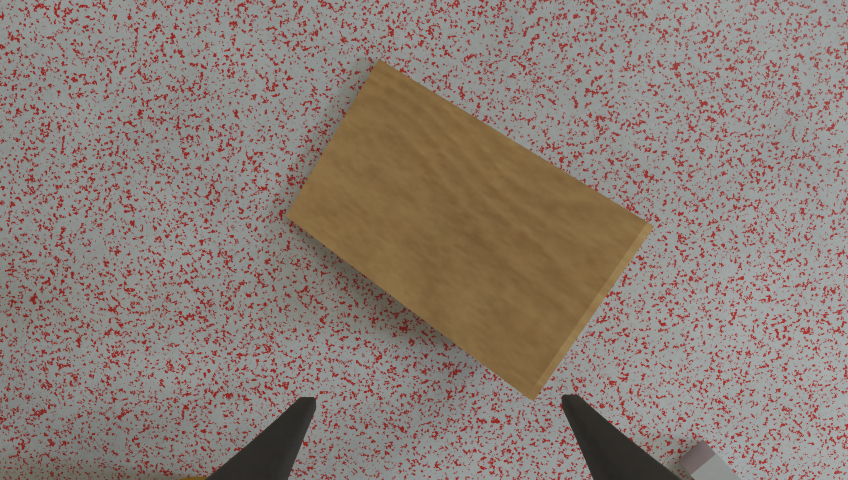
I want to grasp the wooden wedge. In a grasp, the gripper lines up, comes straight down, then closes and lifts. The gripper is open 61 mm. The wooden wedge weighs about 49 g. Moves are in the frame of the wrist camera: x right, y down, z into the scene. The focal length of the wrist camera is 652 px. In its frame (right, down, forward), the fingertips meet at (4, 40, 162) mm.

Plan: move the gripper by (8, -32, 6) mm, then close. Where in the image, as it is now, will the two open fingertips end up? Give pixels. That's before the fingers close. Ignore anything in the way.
(350, 274) and (586, 271)

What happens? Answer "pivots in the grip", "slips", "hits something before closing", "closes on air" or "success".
hits something before closing

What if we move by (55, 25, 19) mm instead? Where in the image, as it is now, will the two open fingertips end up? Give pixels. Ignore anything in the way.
(524, 474) and (745, 473)

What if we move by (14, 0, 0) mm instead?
(371, 403) and (616, 401)

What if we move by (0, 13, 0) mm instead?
(316, 453) and (561, 451)

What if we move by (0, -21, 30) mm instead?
(332, 305) and (539, 303)

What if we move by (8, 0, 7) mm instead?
(352, 396) and (587, 394)
